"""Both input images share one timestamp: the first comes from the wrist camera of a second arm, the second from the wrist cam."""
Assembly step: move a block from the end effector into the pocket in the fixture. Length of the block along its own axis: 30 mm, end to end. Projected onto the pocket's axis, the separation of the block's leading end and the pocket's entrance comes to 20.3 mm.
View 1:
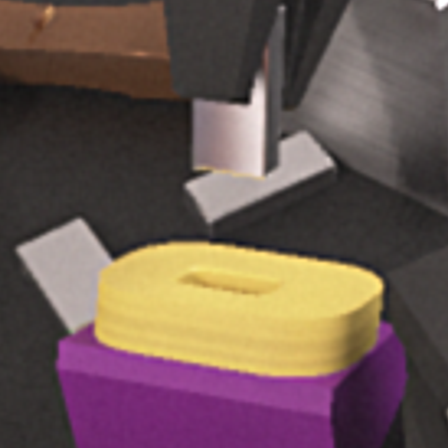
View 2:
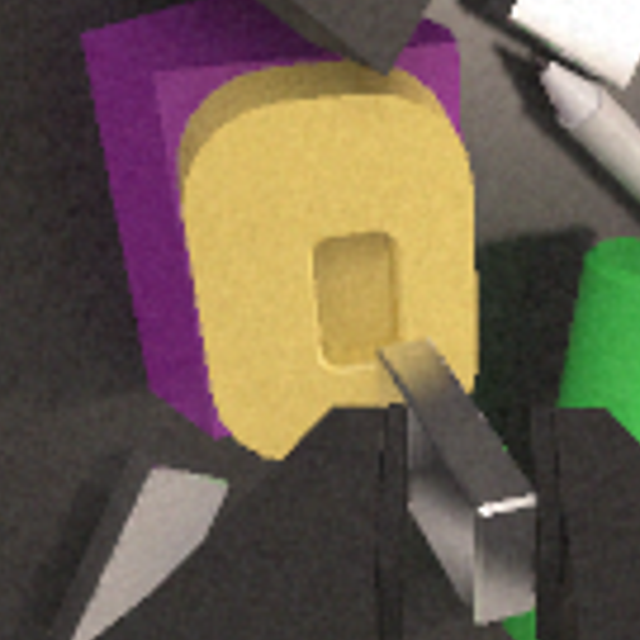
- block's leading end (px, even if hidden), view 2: (403, 396)
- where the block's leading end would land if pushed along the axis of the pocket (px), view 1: (224, 283)
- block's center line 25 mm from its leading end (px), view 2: (489, 533)

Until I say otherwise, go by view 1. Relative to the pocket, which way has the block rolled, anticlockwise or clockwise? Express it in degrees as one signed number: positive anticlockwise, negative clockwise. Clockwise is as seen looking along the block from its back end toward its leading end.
-2.3

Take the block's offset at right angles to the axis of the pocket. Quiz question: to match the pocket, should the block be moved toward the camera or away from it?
Away from it

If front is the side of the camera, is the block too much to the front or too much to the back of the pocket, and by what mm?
Too much to the front, 1.6 mm.

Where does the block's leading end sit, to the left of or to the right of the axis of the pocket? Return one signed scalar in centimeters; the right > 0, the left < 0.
-0.07

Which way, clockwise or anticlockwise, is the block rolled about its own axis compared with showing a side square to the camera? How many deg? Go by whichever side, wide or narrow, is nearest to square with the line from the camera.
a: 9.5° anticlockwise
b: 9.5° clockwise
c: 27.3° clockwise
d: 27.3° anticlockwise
c

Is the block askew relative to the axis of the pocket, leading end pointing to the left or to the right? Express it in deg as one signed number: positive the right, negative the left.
3.6

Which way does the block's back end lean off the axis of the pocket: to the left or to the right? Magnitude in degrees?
left, 3.6°
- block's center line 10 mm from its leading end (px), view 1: (237, 113)
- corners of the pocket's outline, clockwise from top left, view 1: (170, 280), (195, 265), (285, 280), (263, 295)

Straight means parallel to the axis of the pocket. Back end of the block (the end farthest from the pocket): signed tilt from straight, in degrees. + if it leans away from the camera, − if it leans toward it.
-7.8°

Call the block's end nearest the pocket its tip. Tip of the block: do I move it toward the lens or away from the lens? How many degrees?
Toward the lens, 7.8°
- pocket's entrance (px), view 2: (357, 304)
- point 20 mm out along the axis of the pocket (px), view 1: (239, 168)
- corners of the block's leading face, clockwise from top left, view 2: (379, 348), (426, 340), (426, 441), (382, 451)
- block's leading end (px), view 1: (235, 168)
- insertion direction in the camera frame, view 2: [-0.24, -0.61, 0.76]
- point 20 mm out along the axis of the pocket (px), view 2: (387, 397)
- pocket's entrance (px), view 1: (228, 280)
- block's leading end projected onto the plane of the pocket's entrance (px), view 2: (372, 302)
